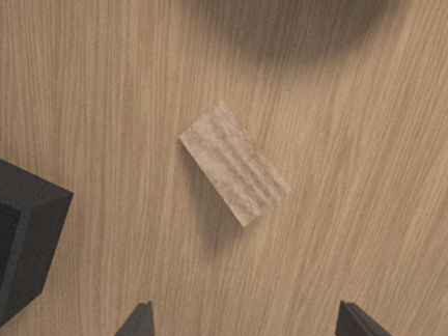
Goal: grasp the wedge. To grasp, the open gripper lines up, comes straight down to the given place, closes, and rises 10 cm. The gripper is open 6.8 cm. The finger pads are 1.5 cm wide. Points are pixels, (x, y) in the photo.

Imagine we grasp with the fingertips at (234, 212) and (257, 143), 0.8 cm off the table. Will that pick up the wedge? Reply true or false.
false
